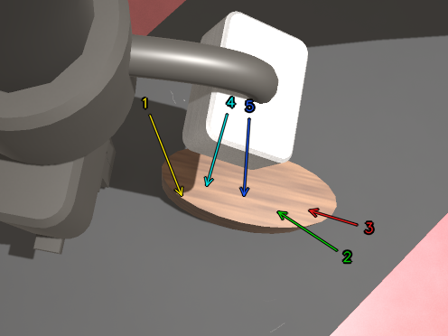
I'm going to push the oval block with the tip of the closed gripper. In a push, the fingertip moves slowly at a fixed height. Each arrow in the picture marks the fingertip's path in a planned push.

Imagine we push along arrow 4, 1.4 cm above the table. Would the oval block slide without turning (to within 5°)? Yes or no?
No
